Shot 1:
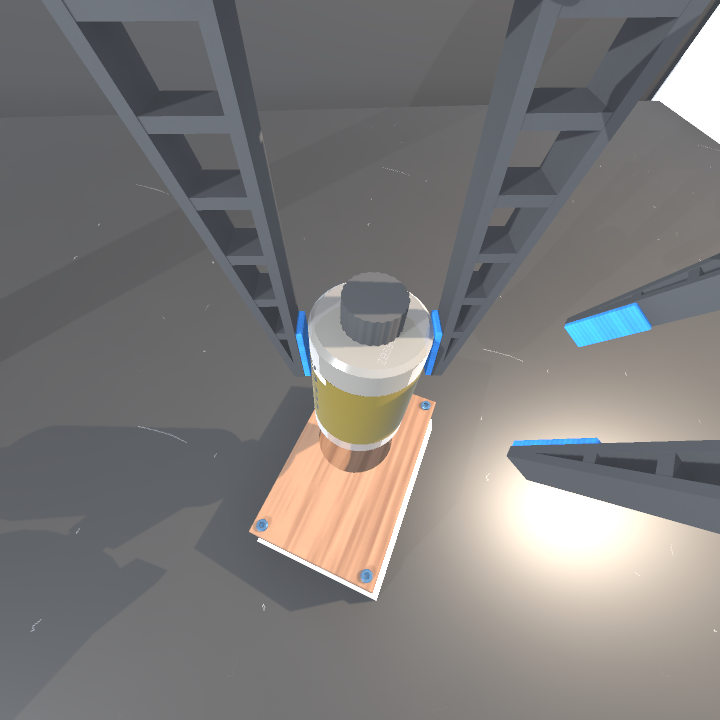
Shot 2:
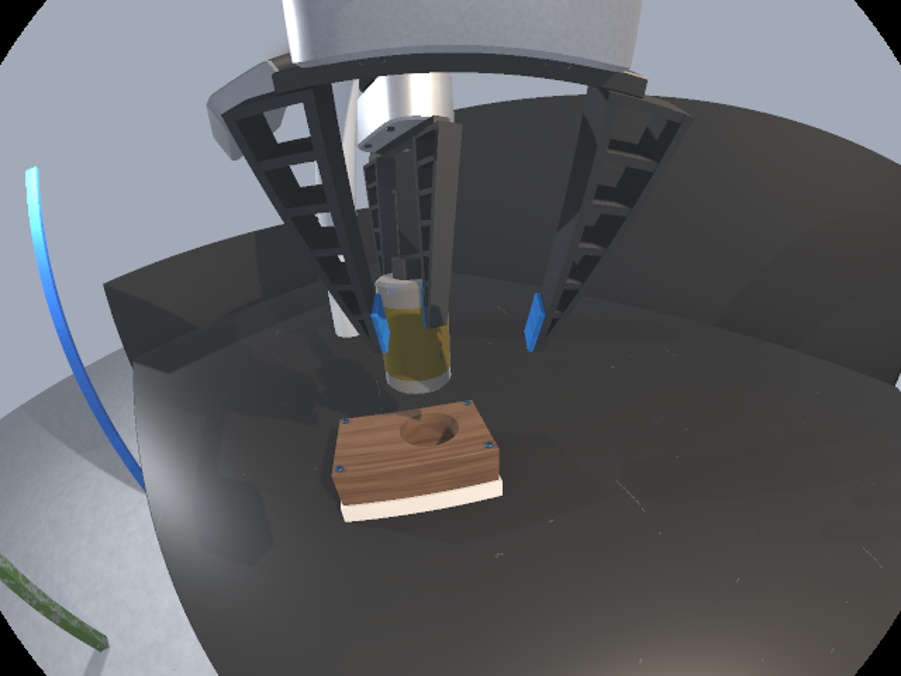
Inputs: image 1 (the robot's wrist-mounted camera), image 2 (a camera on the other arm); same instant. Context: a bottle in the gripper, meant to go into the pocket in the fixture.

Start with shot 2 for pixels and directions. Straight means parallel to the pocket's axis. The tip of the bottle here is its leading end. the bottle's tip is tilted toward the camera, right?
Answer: no
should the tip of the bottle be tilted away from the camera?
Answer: no
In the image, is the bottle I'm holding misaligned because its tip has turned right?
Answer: No
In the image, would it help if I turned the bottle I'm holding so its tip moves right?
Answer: Yes
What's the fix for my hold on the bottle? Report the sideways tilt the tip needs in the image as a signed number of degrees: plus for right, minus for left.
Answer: 2°
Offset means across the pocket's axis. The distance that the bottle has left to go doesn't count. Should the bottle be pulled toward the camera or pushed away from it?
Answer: pushed
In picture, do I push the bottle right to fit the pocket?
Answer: Yes
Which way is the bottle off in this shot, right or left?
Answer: It's off to the left.
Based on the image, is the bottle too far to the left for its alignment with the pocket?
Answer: Yes
